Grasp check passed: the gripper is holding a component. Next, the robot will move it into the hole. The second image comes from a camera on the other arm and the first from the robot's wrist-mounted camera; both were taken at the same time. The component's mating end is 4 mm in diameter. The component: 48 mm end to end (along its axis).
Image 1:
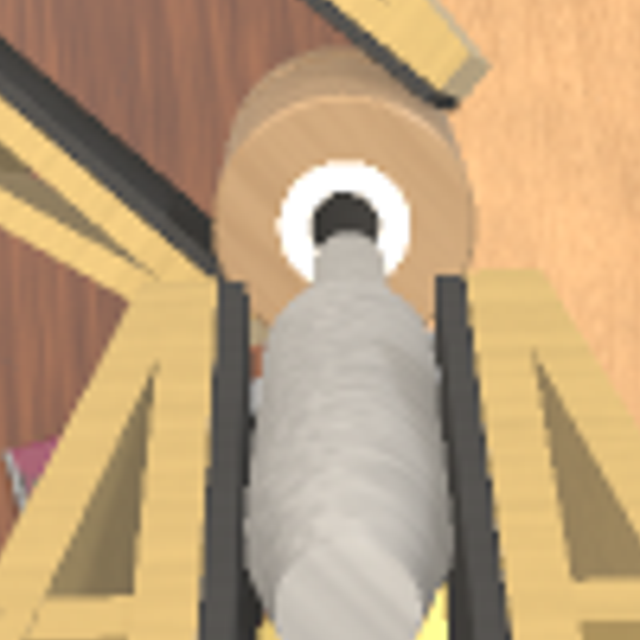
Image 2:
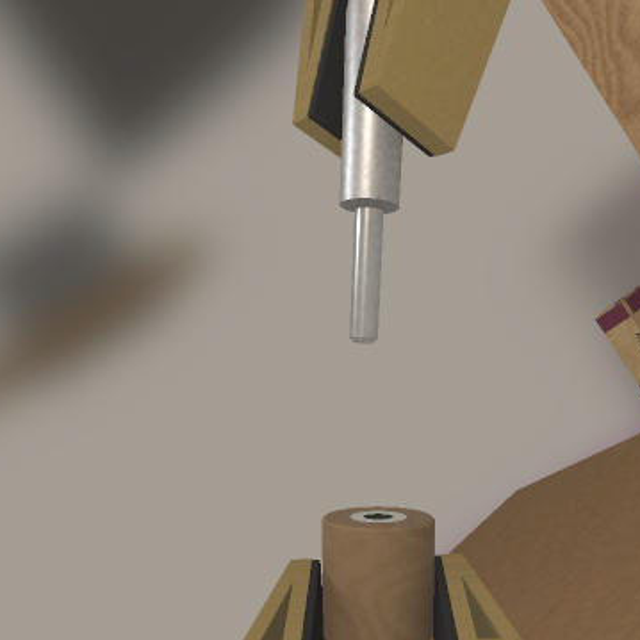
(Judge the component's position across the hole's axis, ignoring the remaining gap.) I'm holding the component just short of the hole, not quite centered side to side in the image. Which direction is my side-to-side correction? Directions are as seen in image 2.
Rightward.
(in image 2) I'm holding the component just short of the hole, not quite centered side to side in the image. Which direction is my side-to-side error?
Leftward.
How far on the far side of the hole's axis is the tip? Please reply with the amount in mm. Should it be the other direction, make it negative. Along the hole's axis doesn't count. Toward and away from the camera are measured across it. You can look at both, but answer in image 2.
-1.8
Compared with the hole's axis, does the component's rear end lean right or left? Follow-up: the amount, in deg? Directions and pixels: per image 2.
Right, 3°
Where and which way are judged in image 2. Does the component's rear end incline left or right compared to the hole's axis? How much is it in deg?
Right, 3°
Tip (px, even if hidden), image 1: (349, 265)
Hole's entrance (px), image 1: (344, 226)
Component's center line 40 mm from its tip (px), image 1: (348, 528)
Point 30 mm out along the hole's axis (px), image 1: (349, 335)
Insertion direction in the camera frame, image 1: [0.00, -0.14, 0.99]
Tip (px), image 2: (363, 342)
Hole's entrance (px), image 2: (378, 516)
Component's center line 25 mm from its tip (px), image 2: (371, 150)
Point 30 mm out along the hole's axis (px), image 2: (379, 312)
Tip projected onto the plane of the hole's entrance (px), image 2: (363, 519)
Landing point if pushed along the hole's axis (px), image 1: (345, 182)
